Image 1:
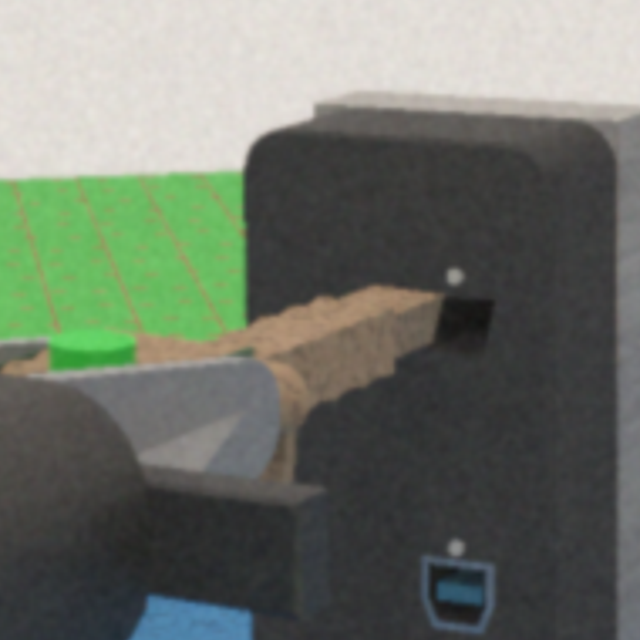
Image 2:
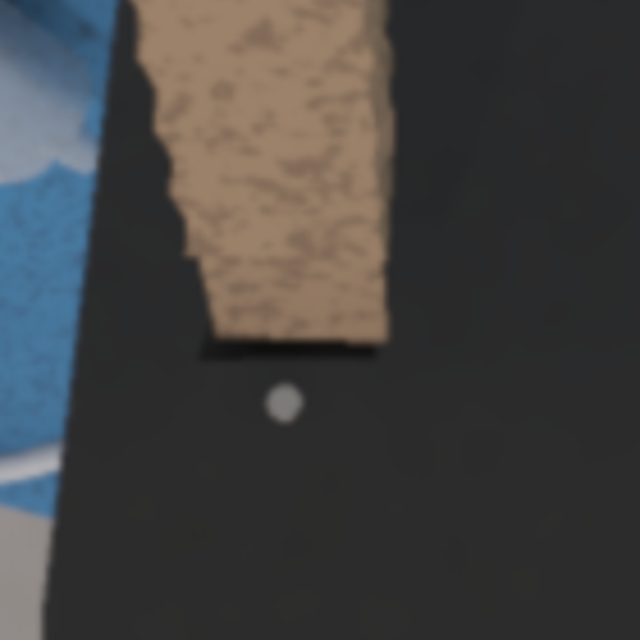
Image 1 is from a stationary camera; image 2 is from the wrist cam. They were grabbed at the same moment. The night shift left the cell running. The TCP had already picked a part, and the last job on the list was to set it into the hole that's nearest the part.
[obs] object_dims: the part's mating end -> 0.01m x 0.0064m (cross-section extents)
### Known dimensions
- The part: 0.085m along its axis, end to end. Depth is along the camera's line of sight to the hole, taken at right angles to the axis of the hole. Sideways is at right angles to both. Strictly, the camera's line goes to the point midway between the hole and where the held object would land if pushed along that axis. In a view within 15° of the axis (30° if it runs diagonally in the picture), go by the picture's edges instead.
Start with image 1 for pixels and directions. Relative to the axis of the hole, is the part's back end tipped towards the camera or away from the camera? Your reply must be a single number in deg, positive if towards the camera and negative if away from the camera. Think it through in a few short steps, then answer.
Leading end at [409, 314]
30 mm back along its center line: [293, 360]
If it were straight, that would be at [302, 361]
The difference has a component of 7.9 px away from the camera
At about 7.18 px/mm, that's 7.9 / 7.18 = 1.1 mm
Its back end leans asin(1.1 / 30) = 2° that way, so its leading end points towards the camera
So: -2

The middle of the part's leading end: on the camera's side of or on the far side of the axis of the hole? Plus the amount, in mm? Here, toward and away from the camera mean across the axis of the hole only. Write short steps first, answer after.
Image 1: leading end at [409, 314], hole at [455, 325]
Image 2: leading end at [306, 288], hole at [290, 300]
Let g be the gap along the axis, d the offset away from image 1's camera, and s the offset downward in image 1
s ≈ -3.8 mm
In image 1 it looks 4.8 mm out along the axis: 0.46 g + 0.89 d + 0.01 s = 4.8
In image 2 it looks 1.1 mm across the axis (right is positive): 0.99 d - 0.17 s = 1.1
Solving: g = 9.6 mm, d = 0.5 mm
So: far side, 0.5 mm

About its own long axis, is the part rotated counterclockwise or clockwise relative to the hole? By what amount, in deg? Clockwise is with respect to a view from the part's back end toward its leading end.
clockwise, 2°
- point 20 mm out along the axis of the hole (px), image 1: [389, 355]
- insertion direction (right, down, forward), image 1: [0.45, -0.14, 0.88]
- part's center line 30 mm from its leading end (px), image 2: [273, 43]
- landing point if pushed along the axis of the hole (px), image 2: [321, 348]
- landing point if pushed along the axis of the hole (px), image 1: [440, 300]

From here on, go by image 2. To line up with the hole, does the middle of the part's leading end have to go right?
no

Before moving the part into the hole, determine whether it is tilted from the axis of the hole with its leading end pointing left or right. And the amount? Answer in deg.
left, 2°
